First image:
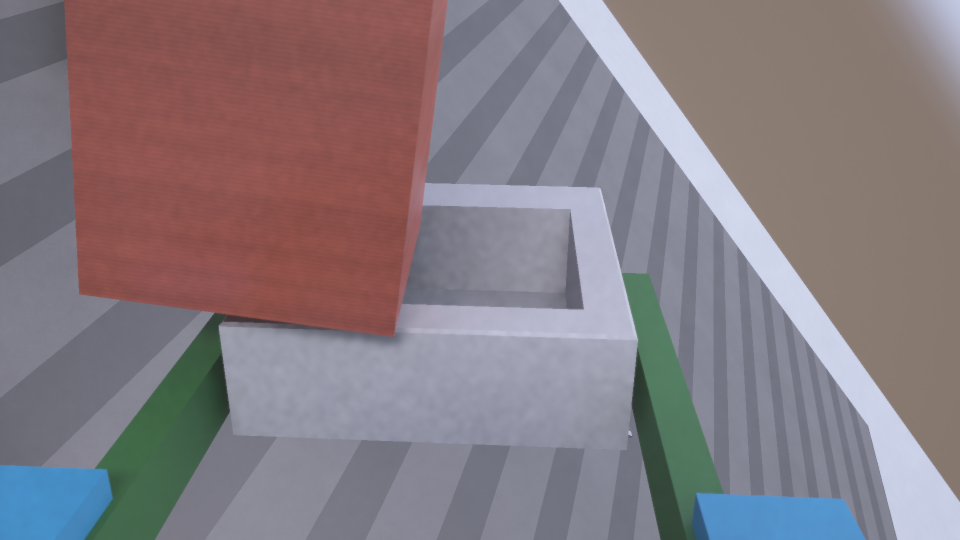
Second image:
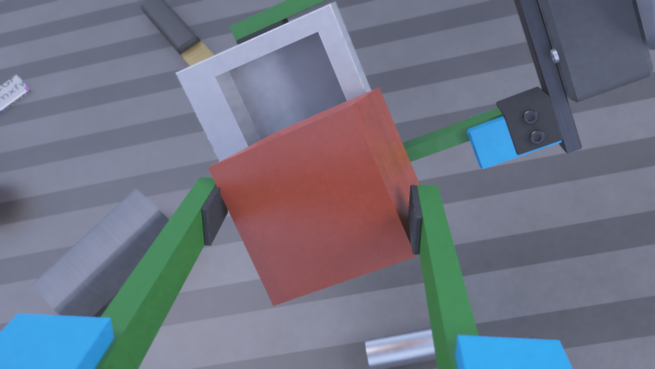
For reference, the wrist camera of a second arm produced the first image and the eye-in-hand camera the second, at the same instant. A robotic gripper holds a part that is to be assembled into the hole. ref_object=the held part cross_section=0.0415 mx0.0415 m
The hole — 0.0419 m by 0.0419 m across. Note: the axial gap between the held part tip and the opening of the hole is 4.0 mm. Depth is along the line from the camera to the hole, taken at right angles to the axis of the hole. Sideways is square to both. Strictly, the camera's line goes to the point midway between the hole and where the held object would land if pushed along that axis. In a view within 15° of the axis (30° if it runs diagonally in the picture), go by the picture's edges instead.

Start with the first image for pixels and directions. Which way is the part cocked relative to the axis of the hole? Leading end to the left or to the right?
Left
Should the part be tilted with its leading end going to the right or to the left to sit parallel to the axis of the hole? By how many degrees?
Right, 8 deg
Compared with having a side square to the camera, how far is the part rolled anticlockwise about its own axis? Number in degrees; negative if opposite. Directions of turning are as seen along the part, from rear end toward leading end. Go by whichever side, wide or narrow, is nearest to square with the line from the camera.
-12
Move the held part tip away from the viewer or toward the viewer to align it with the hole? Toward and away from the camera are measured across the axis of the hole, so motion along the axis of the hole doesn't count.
Away
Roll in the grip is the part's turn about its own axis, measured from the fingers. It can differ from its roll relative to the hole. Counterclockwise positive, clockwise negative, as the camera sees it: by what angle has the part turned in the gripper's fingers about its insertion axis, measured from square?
25°
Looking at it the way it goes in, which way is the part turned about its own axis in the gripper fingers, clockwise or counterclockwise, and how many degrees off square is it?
25° counterclockwise
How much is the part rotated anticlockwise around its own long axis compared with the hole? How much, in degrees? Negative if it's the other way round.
2
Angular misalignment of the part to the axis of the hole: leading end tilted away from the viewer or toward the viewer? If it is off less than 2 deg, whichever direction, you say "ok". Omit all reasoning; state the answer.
ok
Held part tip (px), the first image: x=275, y=255
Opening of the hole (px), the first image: x=452, y=249
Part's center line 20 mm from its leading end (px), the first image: x=281, y=130
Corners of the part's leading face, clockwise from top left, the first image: x=79, y=294, x=185, y=194, x=419, y=227, x=393, y=336
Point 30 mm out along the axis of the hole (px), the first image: x=451, y=71
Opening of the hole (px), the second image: x=289, y=107
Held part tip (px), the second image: x=349, y=161
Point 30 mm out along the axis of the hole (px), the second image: x=273, y=127
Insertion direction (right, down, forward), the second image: [0.11, -0.34, 0.93]
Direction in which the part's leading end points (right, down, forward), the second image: [0.18, -0.23, 0.96]
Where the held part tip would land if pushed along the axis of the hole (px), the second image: x=350, y=158
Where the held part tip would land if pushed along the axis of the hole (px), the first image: x=277, y=279
